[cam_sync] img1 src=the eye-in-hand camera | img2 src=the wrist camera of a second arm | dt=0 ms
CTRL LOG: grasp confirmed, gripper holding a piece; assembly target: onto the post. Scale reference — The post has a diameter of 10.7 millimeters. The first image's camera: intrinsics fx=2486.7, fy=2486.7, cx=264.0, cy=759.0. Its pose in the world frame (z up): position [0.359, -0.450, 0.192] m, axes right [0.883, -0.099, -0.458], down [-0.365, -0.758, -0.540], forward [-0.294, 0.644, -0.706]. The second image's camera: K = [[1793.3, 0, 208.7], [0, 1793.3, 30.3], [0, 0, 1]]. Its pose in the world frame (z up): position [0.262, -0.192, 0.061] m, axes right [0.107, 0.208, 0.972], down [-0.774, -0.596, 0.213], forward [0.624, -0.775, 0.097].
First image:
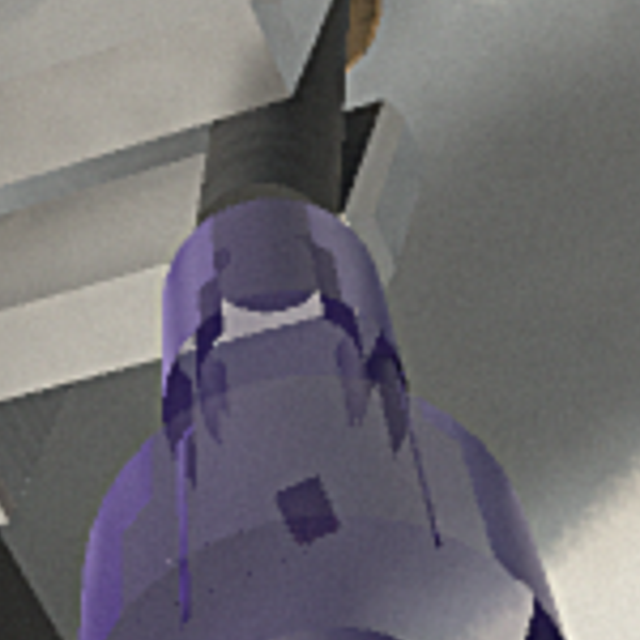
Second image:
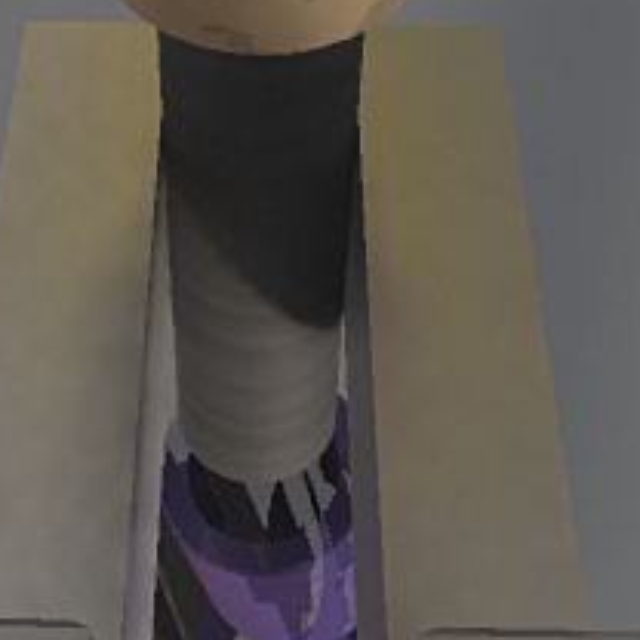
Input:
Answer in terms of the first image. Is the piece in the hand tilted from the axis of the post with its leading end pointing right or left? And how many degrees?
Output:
left, 4°
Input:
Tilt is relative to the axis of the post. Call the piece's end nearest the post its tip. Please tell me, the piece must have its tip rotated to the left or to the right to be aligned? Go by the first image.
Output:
To the right.
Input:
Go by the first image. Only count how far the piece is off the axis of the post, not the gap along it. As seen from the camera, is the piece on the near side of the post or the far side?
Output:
near
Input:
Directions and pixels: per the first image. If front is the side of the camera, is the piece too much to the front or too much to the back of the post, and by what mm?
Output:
Too much to the front, 1 mm.
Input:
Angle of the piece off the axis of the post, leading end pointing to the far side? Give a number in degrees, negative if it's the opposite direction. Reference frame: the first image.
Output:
11
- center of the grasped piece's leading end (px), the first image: (272, 306)
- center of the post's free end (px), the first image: (264, 249)
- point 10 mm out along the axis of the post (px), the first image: (257, 315)
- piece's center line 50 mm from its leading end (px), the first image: (311, 604)
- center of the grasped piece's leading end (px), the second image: (262, 467)
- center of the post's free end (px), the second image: (256, 410)
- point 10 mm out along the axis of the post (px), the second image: (255, 481)
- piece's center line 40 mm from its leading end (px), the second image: (317, 614)
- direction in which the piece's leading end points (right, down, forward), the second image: [-0.15, -0.54, -0.83]
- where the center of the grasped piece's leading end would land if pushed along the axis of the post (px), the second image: (264, 392)
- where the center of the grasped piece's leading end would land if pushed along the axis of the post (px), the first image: (278, 237)
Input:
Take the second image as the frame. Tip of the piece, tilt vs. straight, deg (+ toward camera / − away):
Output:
9°
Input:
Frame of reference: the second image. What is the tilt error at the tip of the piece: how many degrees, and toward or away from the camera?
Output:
9° toward the camera
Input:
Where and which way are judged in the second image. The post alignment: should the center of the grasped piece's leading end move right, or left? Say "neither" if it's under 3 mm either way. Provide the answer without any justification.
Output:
neither
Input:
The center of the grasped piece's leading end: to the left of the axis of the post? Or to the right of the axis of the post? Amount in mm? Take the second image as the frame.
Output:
0 mm
